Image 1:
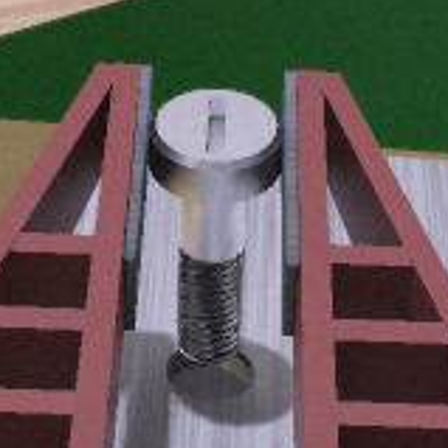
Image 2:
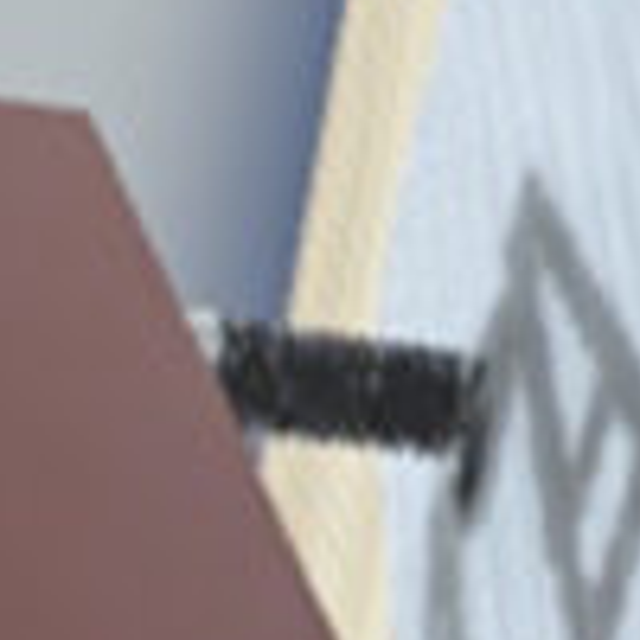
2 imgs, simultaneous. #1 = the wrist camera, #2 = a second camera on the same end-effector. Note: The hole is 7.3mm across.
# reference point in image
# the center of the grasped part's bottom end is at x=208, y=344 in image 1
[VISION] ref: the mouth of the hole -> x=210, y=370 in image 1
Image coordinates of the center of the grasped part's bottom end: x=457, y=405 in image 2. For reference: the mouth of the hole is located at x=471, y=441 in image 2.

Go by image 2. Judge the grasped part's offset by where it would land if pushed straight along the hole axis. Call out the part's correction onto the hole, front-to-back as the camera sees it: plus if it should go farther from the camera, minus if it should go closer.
-3.0 mm

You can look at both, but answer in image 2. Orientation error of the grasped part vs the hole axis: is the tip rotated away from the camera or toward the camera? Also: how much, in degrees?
2° away

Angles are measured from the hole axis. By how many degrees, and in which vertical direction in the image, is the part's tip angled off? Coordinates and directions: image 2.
4° up

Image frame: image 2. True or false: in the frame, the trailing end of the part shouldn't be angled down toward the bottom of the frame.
True
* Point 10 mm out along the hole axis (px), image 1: x=218, y=283
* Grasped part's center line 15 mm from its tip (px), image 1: x=212, y=218
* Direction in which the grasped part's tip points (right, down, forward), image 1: [-0.03, 0.79, 0.61]
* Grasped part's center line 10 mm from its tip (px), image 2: x=257, y=378
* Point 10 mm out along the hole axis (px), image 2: x=267, y=398
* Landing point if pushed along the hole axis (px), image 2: x=465, y=407
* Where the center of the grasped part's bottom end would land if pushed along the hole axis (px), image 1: x=207, y=347

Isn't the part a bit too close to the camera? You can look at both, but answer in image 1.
No
